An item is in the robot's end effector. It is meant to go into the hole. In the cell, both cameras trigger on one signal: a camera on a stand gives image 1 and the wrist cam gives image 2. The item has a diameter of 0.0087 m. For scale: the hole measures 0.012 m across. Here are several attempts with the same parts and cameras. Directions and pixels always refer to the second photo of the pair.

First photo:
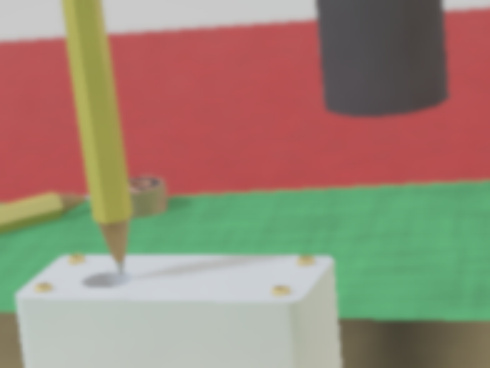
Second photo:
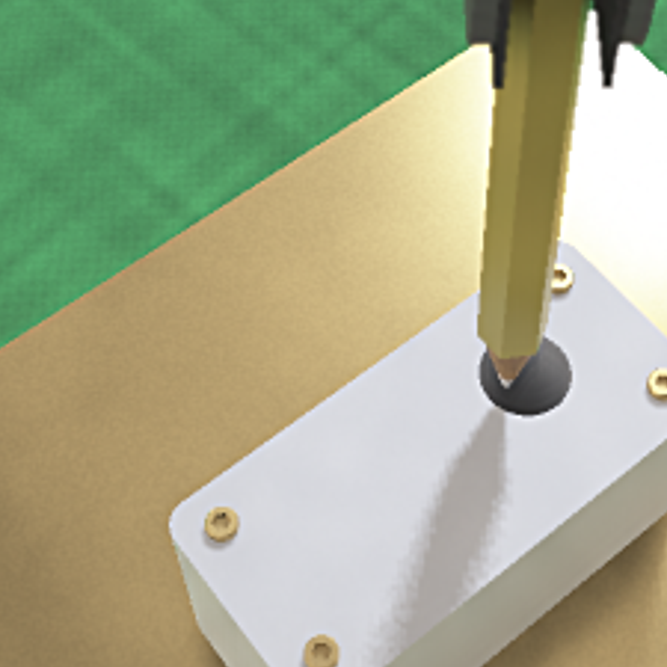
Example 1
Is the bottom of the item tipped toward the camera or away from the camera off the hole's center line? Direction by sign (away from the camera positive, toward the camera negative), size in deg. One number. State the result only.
-2.1
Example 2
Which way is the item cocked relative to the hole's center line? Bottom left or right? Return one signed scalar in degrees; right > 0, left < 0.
0.6
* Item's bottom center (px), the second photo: (506, 384)
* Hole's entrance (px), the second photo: (525, 373)
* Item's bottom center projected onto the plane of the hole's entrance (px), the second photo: (505, 388)
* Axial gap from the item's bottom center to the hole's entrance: 1.2 mm

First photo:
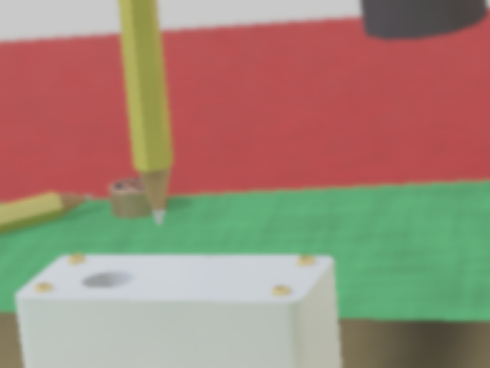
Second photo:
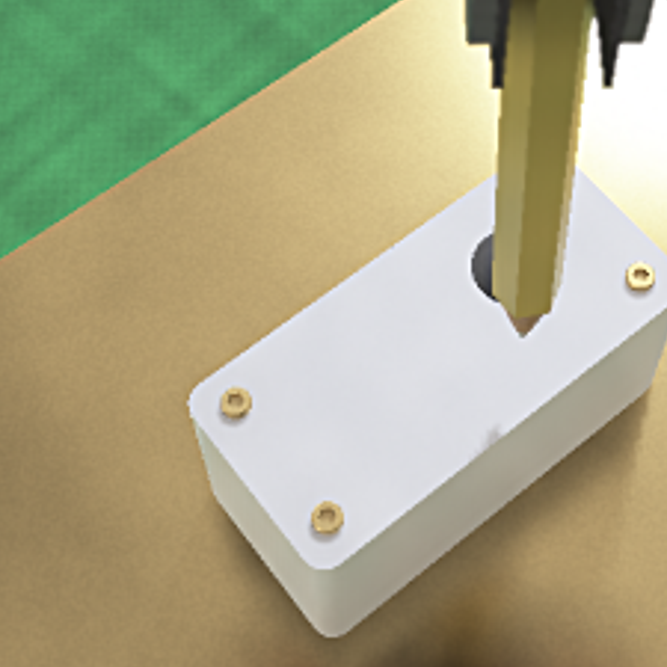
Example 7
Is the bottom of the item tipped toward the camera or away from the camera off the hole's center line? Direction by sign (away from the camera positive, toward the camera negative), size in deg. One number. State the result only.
-0.3
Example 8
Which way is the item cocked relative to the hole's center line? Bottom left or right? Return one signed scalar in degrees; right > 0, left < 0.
2.0
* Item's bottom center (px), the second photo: (522, 335)
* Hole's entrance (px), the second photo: (513, 266)
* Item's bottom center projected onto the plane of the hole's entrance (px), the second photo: (517, 365)
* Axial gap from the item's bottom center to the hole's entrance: 9.6 mm

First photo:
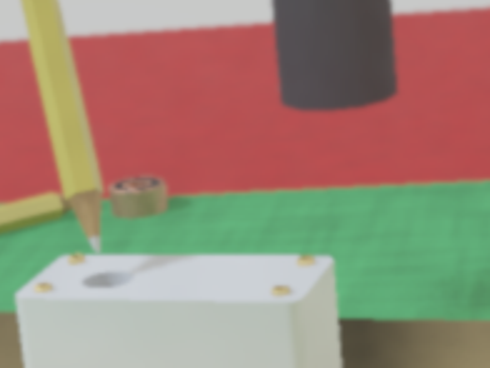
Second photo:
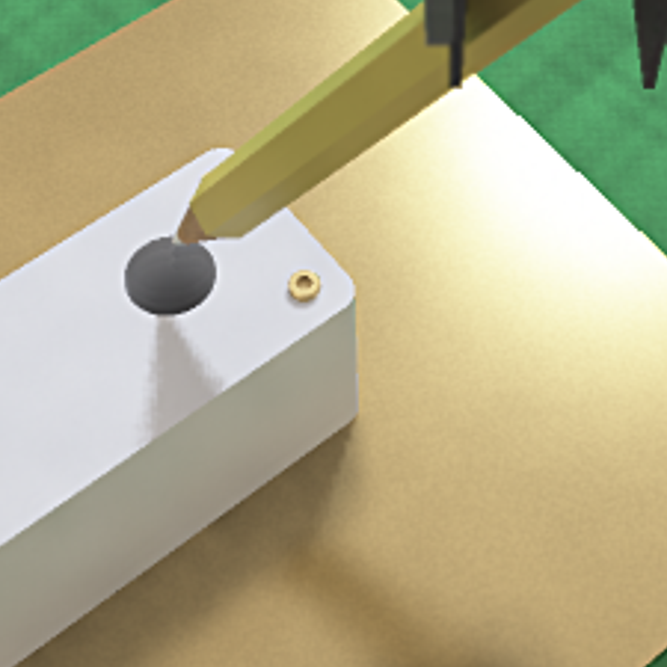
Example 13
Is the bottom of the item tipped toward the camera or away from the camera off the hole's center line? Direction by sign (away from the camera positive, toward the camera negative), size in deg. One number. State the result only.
18.9
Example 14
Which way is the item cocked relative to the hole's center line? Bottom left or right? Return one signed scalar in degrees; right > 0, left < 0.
-27.4
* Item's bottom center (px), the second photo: (175, 242)
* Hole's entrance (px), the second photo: (170, 275)
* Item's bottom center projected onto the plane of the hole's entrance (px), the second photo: (180, 268)
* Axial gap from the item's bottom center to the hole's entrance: 6.3 mm
